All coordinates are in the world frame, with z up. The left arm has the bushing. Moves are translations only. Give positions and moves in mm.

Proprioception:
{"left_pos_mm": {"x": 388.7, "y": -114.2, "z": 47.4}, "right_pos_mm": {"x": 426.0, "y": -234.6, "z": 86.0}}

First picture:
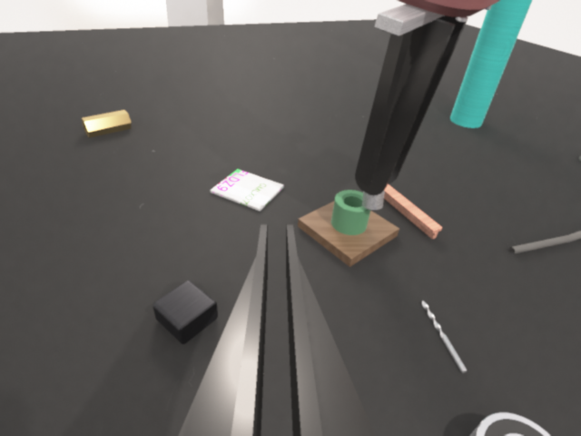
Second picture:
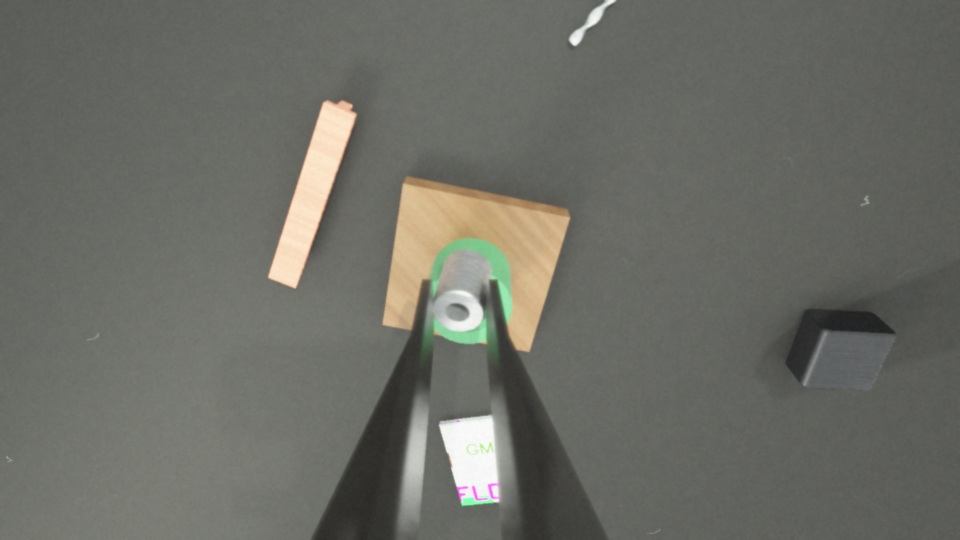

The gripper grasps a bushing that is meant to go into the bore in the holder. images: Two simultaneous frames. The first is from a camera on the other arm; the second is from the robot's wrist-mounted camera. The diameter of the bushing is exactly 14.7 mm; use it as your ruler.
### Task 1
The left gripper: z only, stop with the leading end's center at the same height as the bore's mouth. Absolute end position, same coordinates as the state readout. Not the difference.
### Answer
{"x": 388.7, "y": -114.2, "z": 44.6}
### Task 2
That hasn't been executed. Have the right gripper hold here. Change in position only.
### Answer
{"x": 0.0, "y": 0.0, "z": 0.0}
